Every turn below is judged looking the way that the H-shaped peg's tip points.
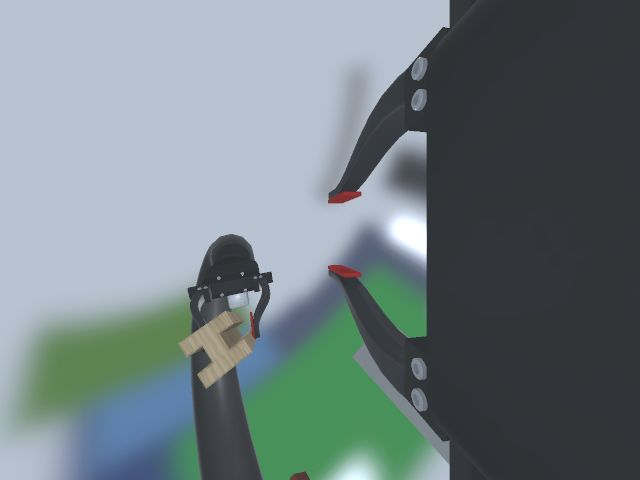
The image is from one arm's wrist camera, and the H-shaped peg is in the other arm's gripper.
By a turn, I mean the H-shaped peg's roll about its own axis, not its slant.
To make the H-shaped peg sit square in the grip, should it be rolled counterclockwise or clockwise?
Counterclockwise
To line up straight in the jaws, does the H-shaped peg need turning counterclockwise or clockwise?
Counterclockwise
